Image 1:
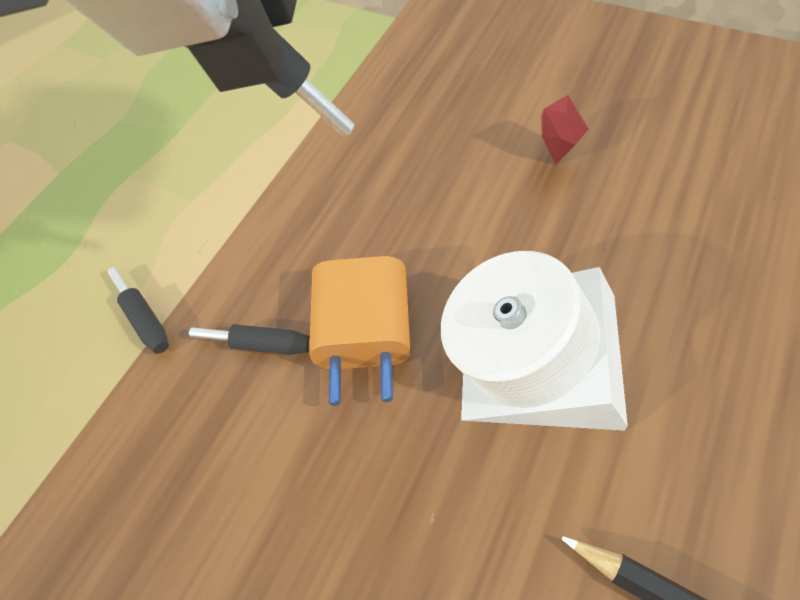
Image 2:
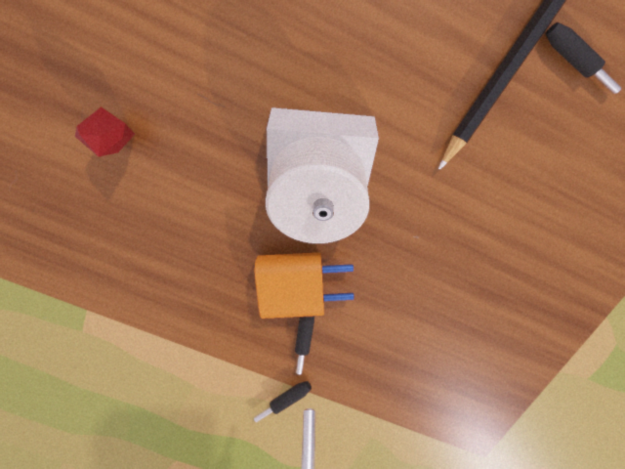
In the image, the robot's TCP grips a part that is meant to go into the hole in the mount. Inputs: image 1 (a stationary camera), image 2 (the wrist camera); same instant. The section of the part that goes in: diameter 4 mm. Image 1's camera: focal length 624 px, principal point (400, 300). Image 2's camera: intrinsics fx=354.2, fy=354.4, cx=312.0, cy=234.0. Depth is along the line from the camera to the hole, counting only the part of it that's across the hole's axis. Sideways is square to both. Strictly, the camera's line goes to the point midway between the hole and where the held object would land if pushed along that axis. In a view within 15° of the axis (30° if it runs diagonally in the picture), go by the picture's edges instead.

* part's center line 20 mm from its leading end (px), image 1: (288, 74)

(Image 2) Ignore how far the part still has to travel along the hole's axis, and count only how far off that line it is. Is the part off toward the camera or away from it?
away
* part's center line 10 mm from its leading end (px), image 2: (308, 446)
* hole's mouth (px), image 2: (323, 213)
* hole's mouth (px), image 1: (506, 308)
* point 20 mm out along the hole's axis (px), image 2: (322, 244)
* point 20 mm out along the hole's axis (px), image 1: (481, 277)
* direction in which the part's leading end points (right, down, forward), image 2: [0.02, -0.81, 0.59]
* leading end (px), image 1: (349, 130)

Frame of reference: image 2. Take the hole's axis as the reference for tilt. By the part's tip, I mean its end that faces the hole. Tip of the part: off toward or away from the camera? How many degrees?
Toward, 8.3°
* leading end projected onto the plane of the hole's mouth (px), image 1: (490, 304)
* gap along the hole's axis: 85.3 mm
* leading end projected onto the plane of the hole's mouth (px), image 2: (315, 222)
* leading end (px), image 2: (309, 409)

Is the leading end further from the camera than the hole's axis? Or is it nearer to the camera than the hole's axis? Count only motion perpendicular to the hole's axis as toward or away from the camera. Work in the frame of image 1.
further

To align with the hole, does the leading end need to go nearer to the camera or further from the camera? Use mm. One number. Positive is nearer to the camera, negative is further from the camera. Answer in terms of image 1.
5.5
